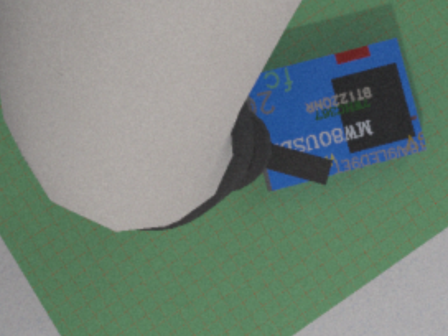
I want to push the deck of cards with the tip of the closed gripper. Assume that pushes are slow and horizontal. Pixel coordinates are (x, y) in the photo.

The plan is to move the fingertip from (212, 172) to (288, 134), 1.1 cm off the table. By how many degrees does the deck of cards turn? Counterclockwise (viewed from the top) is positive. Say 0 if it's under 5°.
0
